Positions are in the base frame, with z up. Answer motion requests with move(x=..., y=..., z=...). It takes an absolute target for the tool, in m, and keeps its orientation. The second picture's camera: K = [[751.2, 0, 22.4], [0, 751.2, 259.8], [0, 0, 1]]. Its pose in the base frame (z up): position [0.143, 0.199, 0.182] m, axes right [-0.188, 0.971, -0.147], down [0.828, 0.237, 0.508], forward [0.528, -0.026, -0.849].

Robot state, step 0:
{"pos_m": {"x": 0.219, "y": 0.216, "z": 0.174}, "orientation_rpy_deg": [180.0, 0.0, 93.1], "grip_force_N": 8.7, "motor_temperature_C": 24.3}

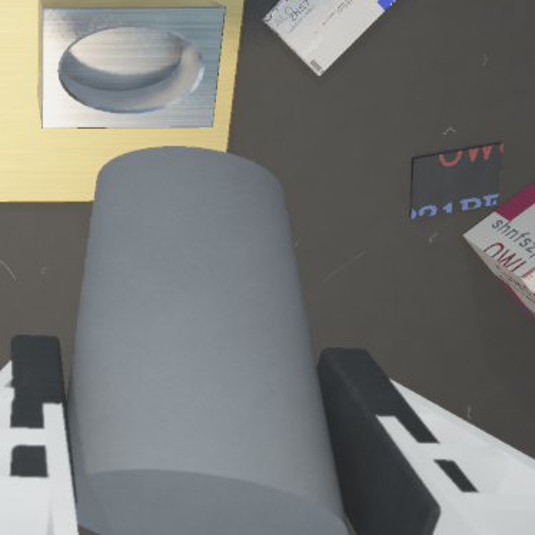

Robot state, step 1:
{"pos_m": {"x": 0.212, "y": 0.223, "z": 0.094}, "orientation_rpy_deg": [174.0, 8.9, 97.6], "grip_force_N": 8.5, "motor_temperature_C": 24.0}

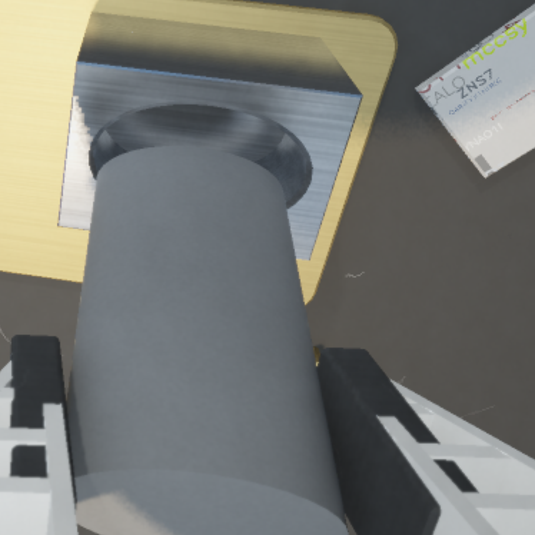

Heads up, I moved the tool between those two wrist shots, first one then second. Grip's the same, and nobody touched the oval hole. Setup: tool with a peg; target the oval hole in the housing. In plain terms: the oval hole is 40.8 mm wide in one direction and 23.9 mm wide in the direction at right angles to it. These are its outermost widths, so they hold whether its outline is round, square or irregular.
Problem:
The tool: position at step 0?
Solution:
{"x": 0.219, "y": 0.216, "z": 0.174}

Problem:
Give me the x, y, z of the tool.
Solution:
{"x": 0.212, "y": 0.223, "z": 0.094}

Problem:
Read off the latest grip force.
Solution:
8.5 N
